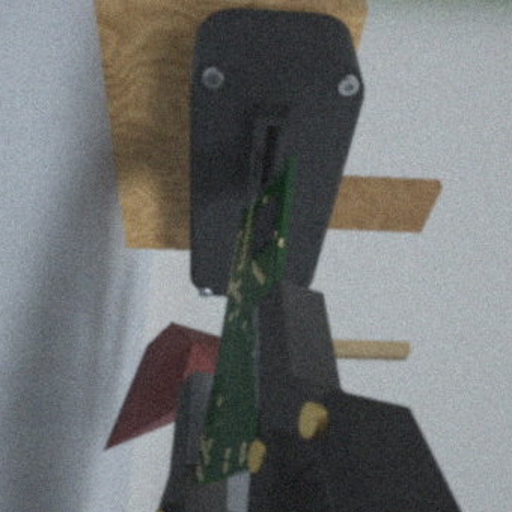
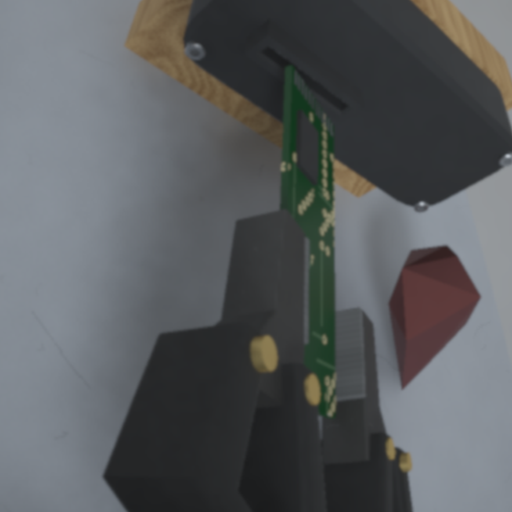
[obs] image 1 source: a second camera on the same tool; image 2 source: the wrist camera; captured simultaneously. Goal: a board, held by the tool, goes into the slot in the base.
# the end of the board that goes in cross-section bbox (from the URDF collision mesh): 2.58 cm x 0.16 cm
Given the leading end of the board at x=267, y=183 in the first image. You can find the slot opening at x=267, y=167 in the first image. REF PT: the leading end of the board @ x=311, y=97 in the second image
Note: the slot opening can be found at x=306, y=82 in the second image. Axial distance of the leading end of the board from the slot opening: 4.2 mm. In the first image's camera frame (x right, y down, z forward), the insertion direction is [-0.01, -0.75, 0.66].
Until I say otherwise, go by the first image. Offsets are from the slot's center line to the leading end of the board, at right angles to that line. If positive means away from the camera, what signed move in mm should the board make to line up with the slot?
-1.4 mm

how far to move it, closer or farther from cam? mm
closer, 1.4 mm

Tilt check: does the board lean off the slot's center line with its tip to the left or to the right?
Right

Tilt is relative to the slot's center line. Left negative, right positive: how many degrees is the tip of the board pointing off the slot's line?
8.9°

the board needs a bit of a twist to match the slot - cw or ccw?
ccw

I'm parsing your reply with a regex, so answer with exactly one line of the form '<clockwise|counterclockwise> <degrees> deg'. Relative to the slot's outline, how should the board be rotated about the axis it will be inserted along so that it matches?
counterclockwise 22.7 deg

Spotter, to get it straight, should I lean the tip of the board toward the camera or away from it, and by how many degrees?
Away from the camera, 5.9°

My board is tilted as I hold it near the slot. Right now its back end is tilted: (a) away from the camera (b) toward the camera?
a

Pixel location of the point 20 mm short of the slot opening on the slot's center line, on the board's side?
x=270, y=226

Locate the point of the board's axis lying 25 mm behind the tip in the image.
x=255, y=267

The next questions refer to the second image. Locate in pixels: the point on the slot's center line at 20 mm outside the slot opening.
x=306, y=146

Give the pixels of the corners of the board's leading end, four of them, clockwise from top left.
x=285, y=66, x=292, y=64, x=333, y=125, x=327, y=126

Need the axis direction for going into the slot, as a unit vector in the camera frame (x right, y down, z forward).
[0.00, -0.74, 0.67]

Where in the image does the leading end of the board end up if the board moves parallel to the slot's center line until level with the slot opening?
x=311, y=85

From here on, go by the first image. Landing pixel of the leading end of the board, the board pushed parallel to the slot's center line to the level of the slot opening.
x=267, y=171
